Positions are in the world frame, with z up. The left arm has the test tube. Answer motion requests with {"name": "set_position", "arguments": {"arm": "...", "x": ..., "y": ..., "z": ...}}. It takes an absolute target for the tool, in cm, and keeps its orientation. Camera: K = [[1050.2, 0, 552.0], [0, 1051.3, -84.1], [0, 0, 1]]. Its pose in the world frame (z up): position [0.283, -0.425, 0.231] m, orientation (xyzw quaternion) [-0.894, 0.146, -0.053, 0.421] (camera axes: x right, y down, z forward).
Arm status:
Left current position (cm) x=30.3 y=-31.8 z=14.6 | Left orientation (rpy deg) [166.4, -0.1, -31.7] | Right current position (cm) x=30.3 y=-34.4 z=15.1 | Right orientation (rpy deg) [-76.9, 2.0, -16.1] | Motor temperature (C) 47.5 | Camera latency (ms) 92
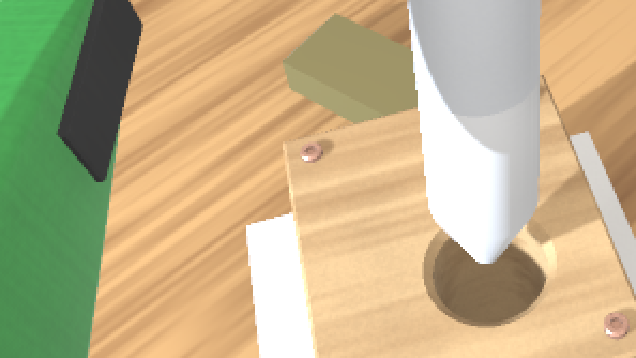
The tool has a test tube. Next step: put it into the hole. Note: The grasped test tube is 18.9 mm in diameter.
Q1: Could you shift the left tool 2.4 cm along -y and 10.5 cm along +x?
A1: {"name": "set_position", "arguments": {"arm": "left", "x": 40.8, "y": -34.2, "z": 14.6}}

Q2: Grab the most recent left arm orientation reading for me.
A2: [166.4, -0.1, -31.7]

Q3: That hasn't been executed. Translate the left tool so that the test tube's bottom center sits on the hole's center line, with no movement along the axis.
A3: {"name": "set_position", "arguments": {"arm": "left", "x": 30.3, "y": -31.9, "z": 14.6}}
